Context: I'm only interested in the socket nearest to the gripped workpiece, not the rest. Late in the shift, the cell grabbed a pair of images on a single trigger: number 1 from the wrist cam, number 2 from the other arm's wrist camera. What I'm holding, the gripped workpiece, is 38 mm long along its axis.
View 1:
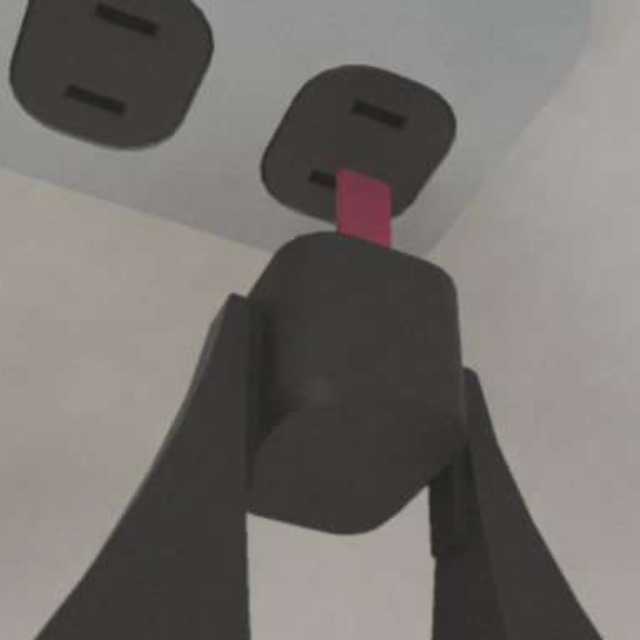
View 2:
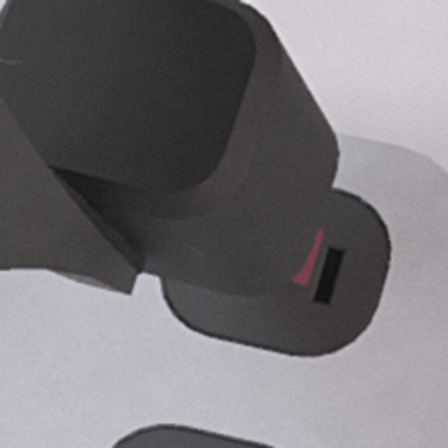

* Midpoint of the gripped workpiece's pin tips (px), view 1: (339, 212)
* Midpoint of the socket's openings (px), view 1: (356, 152)
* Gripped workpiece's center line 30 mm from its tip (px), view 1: (337, 414)
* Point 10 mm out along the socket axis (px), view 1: (356, 208)
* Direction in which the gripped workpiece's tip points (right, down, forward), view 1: [-0.01, -0.78, 0.62]
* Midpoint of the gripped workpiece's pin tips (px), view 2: (254, 245)
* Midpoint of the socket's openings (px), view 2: (275, 262)
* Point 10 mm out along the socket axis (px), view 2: (248, 229)
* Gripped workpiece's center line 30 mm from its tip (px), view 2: (149, 119)
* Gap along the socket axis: 10.2 mm
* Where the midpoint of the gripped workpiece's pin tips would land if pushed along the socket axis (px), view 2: (282, 278)
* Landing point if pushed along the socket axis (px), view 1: (340, 155)
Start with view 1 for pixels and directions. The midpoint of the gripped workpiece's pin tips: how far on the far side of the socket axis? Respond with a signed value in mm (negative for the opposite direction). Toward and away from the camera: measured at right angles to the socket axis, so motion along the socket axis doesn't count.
+0.5
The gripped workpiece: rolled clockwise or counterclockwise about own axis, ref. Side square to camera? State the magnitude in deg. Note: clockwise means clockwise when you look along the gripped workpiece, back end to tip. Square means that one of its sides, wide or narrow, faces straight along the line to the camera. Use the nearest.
Clockwise, 26°
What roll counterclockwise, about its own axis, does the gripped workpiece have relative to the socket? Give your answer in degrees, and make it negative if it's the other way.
-1
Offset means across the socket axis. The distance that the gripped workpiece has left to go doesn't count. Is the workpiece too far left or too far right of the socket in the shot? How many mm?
Left, 2.1 mm
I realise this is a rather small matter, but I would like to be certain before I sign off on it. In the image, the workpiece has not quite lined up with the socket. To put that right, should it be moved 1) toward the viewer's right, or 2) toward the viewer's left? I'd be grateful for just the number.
1
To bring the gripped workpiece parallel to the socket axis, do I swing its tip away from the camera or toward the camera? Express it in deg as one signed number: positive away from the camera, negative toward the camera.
0
